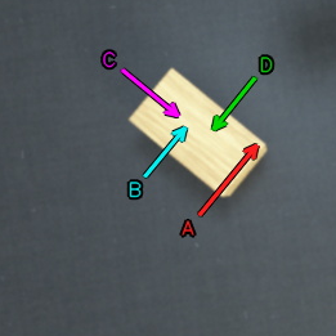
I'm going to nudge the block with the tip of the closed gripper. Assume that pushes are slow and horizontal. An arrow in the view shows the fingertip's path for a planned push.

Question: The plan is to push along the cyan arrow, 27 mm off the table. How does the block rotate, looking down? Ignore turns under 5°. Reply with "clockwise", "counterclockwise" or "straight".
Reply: clockwise
